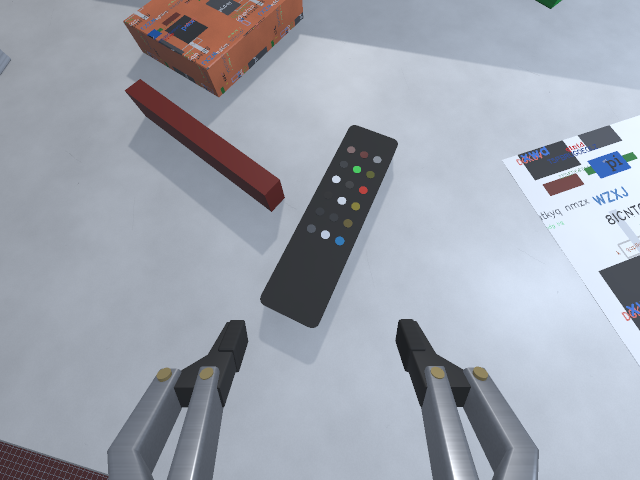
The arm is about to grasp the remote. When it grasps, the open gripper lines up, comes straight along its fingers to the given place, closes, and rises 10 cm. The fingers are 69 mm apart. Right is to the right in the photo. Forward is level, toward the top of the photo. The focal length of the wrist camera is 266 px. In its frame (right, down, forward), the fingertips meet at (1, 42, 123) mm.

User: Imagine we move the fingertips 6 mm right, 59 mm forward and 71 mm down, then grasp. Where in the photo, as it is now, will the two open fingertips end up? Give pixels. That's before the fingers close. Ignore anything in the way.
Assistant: (285, 251) and (373, 251)

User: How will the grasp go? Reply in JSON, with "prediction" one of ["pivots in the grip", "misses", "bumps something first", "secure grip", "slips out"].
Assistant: {"prediction": "bumps something first"}
